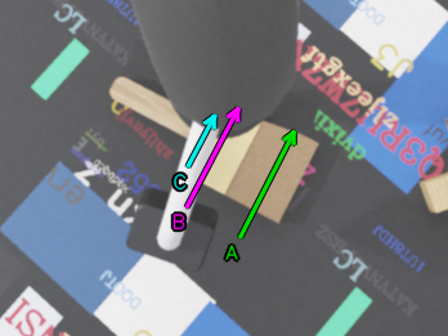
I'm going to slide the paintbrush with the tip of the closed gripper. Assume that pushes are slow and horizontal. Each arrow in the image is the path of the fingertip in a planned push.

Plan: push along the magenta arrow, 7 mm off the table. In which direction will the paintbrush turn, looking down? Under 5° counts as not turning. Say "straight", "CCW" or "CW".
CW
